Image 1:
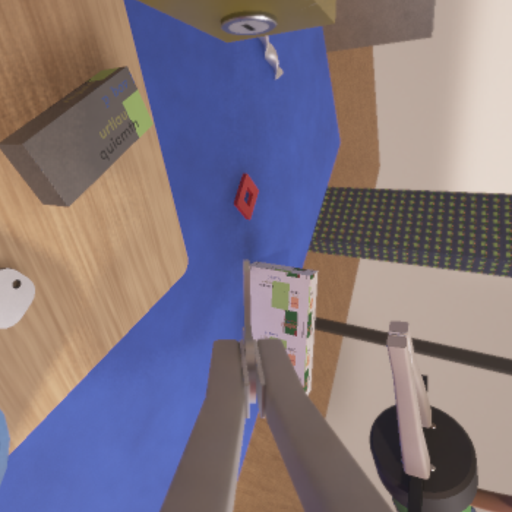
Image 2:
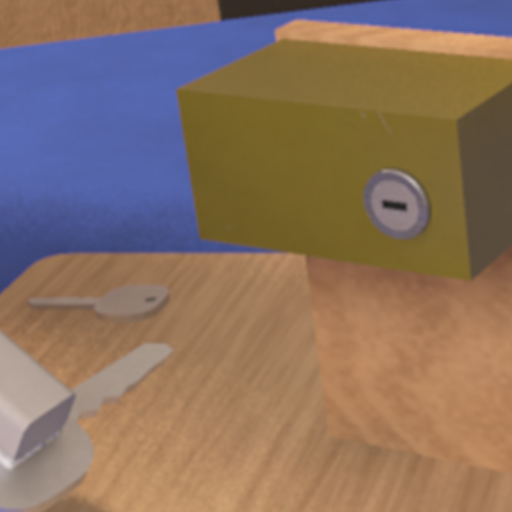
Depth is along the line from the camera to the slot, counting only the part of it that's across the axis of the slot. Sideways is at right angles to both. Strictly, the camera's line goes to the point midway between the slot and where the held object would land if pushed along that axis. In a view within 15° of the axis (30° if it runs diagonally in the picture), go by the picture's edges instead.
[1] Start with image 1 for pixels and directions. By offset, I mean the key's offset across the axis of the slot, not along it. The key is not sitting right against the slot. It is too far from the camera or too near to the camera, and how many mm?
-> Too near to the camera, by 3.6 mm.
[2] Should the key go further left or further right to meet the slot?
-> right
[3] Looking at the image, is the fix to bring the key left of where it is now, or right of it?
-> The fix is to bring it right.
